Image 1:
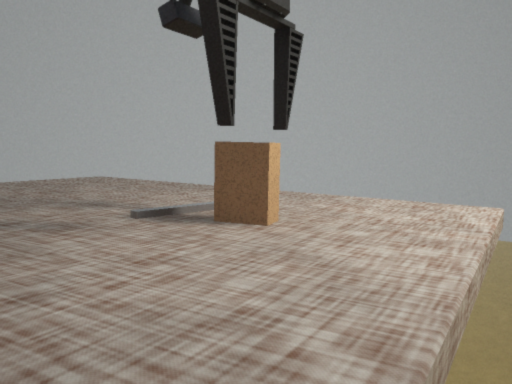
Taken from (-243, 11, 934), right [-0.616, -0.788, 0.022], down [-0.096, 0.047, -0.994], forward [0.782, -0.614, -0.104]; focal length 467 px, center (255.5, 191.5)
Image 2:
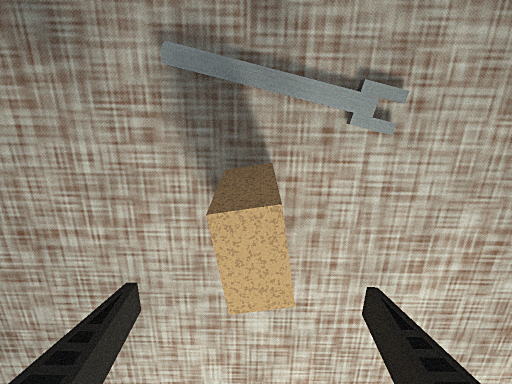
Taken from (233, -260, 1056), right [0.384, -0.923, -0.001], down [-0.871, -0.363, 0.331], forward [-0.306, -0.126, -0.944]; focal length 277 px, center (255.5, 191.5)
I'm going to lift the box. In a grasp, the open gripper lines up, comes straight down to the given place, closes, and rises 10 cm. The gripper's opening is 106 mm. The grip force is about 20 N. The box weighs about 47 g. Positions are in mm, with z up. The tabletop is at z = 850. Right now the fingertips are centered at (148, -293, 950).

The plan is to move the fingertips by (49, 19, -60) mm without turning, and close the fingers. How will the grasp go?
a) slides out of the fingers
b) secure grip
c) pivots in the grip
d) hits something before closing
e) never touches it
e

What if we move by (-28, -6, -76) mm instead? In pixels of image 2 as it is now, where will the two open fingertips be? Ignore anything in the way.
(177, 258) and (315, 260)

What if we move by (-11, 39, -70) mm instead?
(120, 223) and (271, 226)

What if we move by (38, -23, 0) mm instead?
(212, 247) and (453, 252)

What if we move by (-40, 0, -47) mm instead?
(151, 294) and (308, 297)

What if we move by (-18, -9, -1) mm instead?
(148, 328) and (360, 332)

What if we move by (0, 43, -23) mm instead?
(77, 241) and (277, 245)

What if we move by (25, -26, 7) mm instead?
(206, 283) and (450, 288)
